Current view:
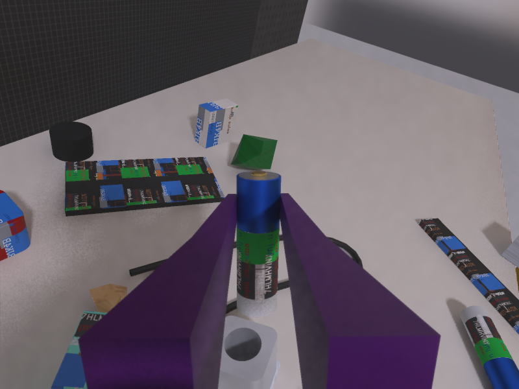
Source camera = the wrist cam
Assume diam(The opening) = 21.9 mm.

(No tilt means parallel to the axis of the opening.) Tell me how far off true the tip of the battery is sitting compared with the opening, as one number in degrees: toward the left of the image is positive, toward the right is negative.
2°
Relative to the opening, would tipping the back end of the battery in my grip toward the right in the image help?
No
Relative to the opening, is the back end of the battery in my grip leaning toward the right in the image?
Yes
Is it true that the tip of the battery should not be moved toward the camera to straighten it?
Yes
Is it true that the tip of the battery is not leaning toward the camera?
No
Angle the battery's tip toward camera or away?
away
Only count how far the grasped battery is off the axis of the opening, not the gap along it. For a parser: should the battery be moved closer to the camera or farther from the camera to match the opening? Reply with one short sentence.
It should be moved farther from the camera.
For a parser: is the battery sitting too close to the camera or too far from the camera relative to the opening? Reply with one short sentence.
It is too close to the camera.
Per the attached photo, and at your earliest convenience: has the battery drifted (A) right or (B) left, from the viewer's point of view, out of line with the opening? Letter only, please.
A
